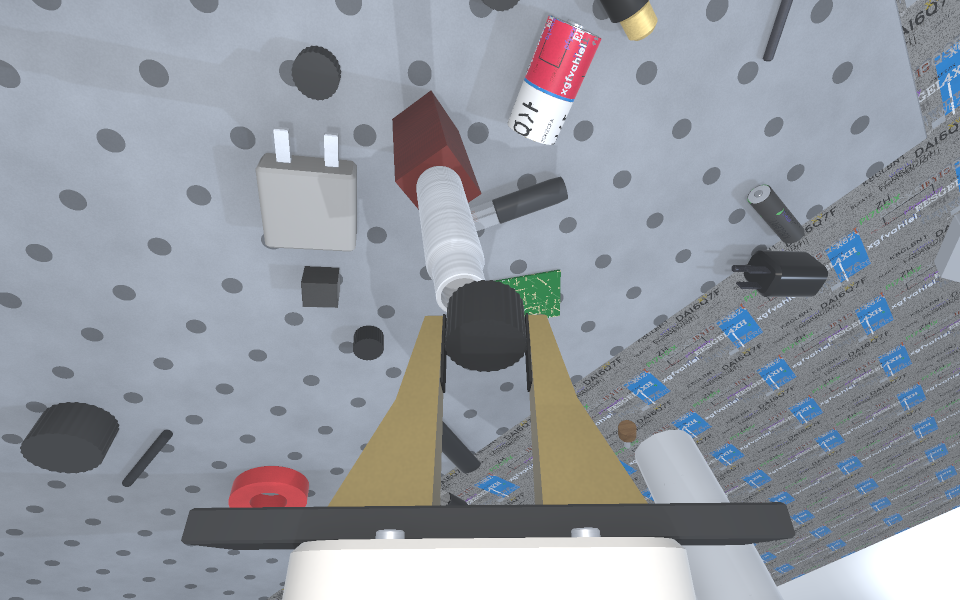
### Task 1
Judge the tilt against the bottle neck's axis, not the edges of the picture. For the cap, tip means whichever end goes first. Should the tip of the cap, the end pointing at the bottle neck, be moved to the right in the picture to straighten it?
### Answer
No

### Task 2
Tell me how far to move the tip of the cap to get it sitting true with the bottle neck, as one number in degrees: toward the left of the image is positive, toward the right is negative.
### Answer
10°

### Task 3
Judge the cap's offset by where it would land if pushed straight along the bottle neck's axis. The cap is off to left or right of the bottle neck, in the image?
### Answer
Right

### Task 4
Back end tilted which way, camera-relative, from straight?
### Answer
Away from the camera.

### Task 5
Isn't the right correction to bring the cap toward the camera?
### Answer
No
